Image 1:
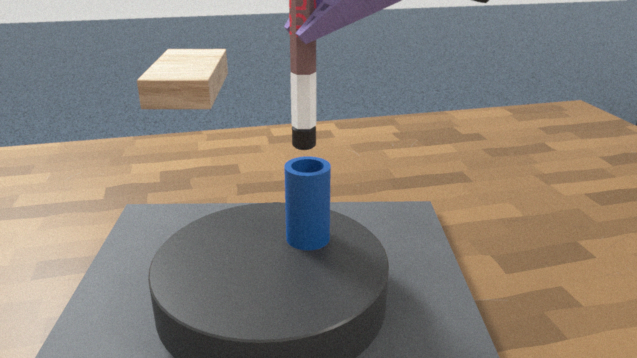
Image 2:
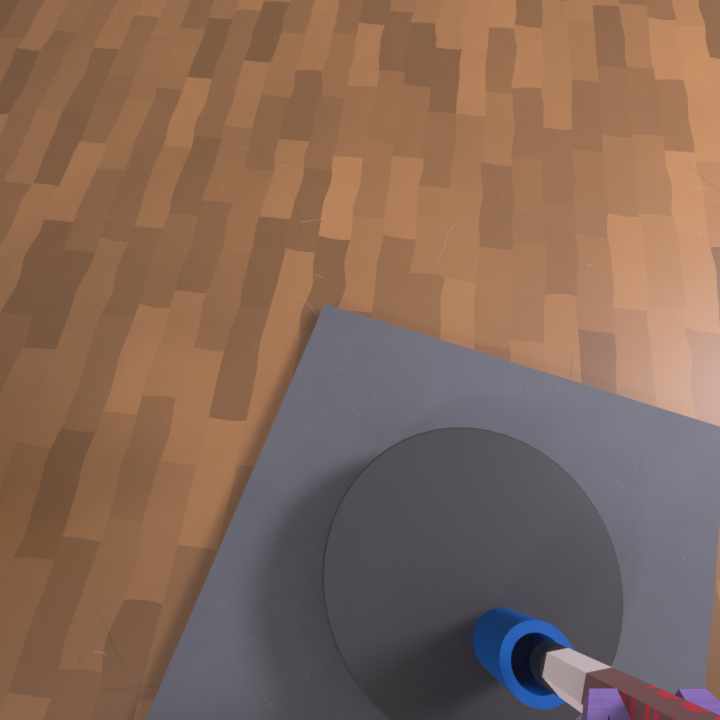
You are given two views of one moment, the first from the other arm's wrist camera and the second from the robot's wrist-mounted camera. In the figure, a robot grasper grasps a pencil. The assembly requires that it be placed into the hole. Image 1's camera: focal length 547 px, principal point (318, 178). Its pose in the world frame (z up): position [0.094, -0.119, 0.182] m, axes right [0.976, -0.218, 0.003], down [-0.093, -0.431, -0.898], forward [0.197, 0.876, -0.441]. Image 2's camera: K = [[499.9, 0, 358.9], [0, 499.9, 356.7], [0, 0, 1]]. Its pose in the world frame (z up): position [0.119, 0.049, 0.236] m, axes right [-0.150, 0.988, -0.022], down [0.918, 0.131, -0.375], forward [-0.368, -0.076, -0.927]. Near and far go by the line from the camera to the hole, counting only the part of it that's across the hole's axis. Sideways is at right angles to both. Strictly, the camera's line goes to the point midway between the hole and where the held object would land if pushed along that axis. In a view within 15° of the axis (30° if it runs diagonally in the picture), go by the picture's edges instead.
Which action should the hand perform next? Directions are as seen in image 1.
It's lined up and straight, so guide it straight in.
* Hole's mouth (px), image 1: (307, 165)
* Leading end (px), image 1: (304, 146)
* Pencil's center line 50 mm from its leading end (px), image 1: (302, 29)
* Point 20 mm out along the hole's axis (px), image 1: (307, 123)
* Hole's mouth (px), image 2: (538, 663)
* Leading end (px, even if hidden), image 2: (550, 664)
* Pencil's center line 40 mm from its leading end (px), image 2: (625, 707)
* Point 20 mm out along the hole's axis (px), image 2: (565, 680)
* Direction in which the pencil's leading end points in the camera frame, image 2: [0.02, 0.38, 0.93]
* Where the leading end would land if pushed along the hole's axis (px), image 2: (538, 657)
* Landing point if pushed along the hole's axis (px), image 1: (304, 166)
